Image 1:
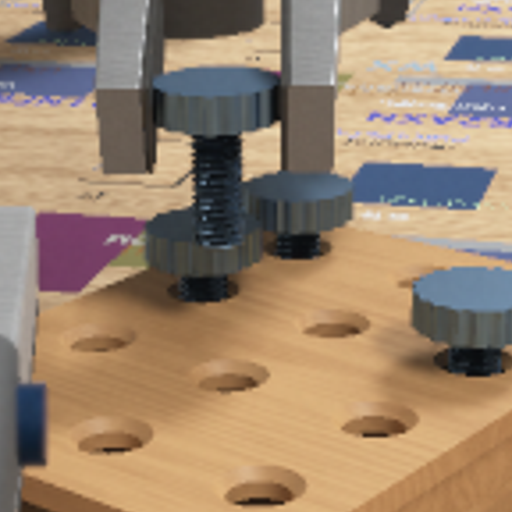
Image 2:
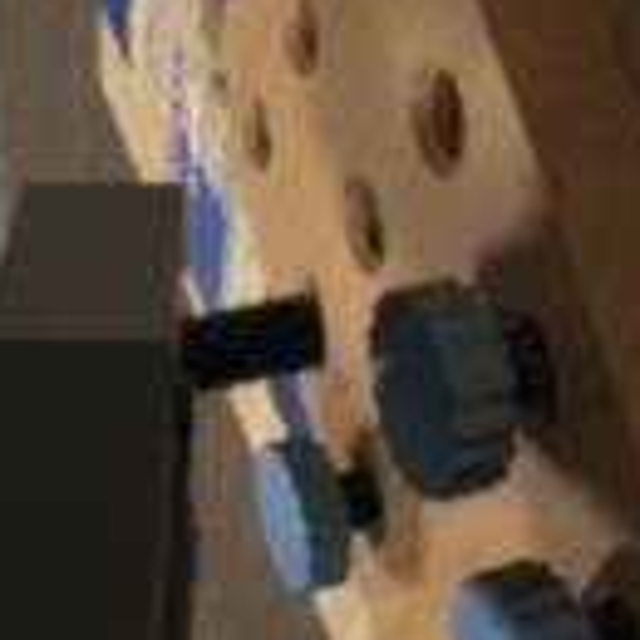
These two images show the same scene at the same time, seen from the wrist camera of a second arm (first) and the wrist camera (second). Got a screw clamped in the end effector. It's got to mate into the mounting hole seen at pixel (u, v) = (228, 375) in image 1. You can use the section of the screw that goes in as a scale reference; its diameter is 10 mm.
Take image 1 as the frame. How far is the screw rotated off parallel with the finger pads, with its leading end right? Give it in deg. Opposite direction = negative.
0

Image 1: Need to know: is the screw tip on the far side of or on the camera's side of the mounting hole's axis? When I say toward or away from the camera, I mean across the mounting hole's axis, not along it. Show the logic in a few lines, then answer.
Image 1: leading end at (219, 242), mounting hole at (228, 375)
Image 2: leading end at (313, 331), mounting hole at (362, 225)
Let g be the gap along the axis, d the offset away from image 1's camera, and s the offset to the right in image 1
s ≈ -1.2 mm
In image 1 it looks 25.2 mm out along the axis: 0.92 g + 0.39 d = 25.2
In image 2 it looks 8.1 mm out along the axis: 0.93 g - 0.31 d + 0.18 s = 8.1
Solving: g = 17.1 mm, d = 24.4 mm
Final answer: Far side
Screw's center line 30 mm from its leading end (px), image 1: (215, 82)
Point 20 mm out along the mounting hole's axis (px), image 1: (226, 270)
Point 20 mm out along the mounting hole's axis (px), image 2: (225, 250)
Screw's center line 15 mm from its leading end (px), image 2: (194, 355)
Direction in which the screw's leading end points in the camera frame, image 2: [0.94, -0.20, 0.29]
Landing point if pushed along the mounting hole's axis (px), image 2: (441, 304)
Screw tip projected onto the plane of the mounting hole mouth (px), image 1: (220, 326)

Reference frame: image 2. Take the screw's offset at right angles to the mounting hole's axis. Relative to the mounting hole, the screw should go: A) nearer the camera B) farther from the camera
B

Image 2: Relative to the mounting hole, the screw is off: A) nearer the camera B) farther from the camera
A

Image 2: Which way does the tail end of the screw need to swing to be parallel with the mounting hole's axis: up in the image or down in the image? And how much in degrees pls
0°
